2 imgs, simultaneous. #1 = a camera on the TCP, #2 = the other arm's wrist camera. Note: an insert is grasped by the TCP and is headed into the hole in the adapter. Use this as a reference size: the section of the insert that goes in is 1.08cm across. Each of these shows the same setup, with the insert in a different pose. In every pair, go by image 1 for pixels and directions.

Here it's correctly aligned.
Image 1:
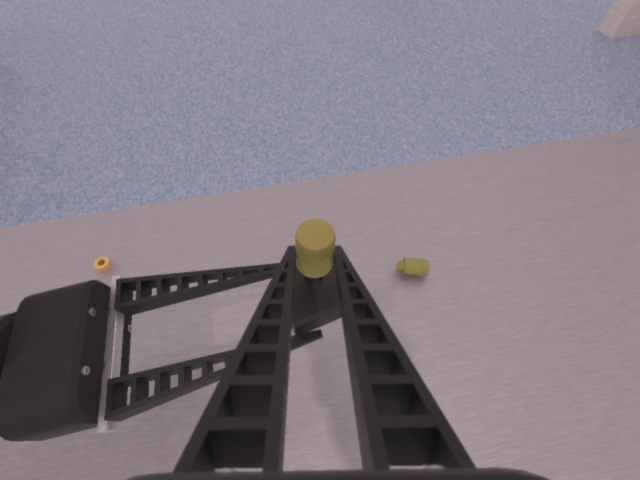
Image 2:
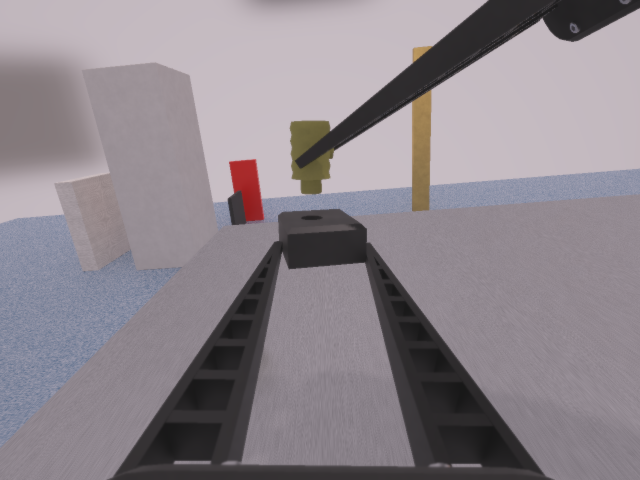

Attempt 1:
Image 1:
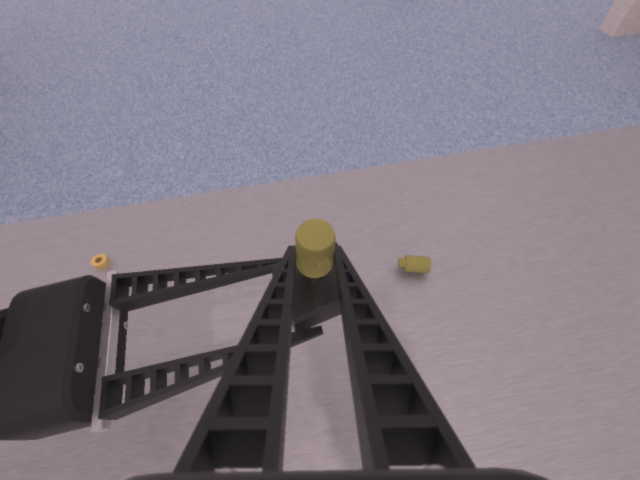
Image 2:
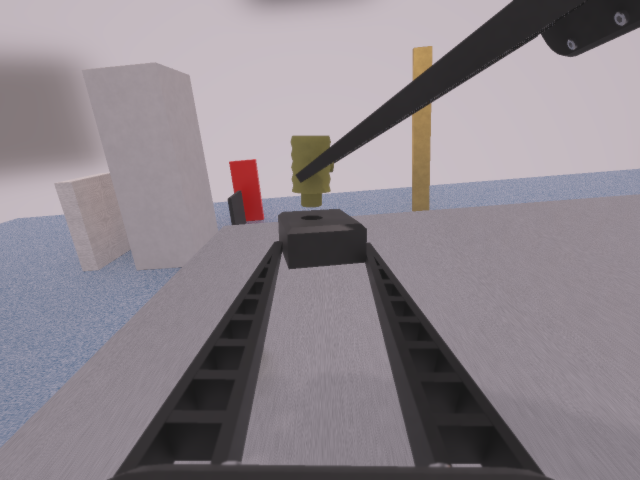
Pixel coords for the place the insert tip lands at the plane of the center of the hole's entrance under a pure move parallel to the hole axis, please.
(313, 273)
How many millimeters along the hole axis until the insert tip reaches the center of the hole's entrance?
6.4 mm

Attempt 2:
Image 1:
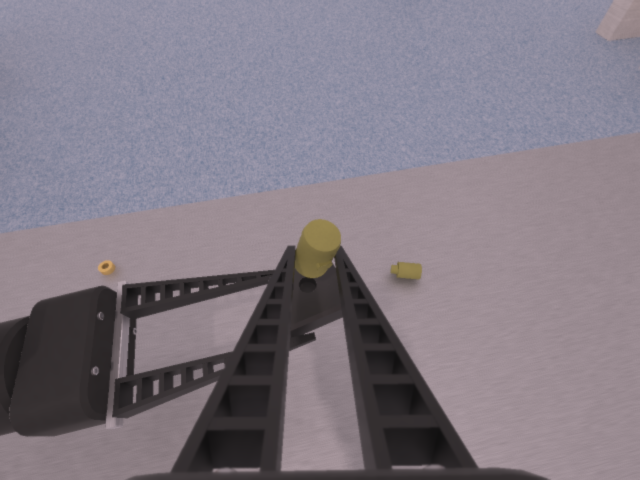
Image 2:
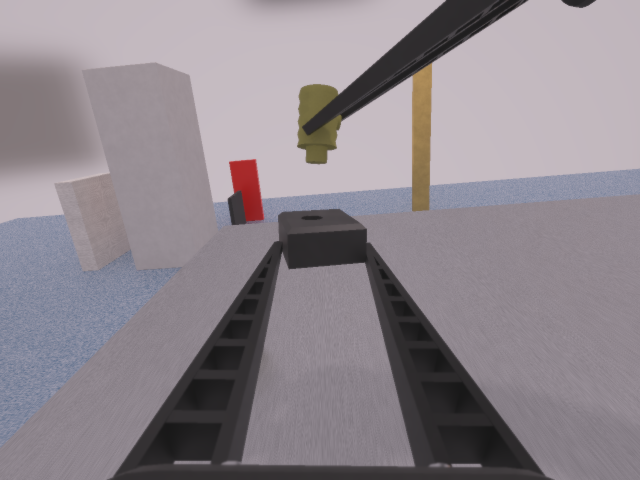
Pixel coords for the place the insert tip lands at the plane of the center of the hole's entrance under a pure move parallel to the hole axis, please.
(307, 288)
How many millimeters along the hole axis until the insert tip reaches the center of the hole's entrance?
28.0 mm

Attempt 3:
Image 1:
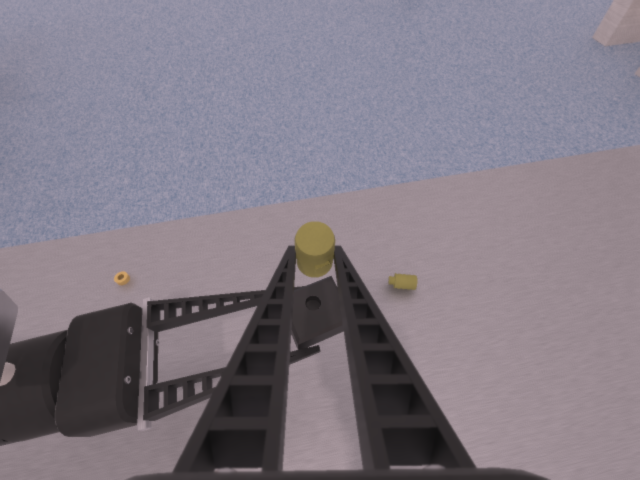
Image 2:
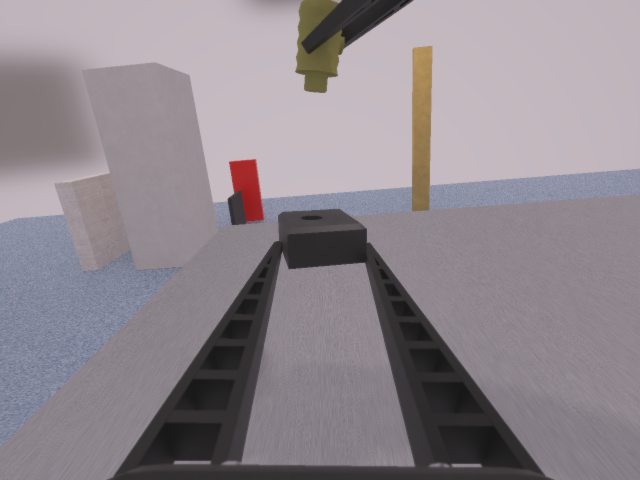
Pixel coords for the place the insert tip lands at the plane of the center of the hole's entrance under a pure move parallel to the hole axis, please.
(312, 306)
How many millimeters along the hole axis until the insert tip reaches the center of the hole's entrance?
60.9 mm

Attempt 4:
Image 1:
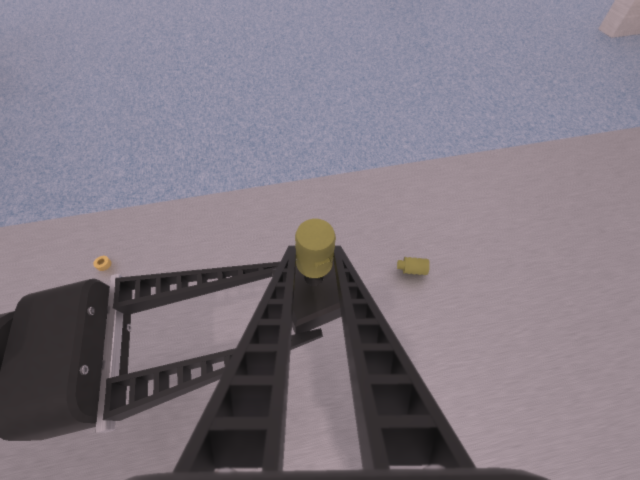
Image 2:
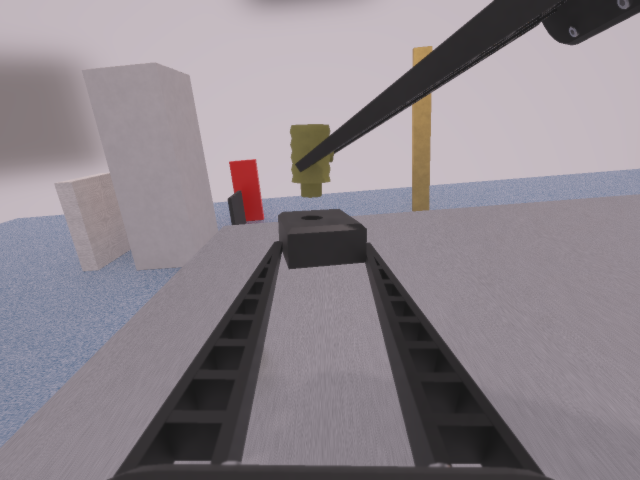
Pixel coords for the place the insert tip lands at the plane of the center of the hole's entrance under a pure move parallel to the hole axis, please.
(313, 277)
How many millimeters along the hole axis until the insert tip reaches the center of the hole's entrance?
11.3 mm
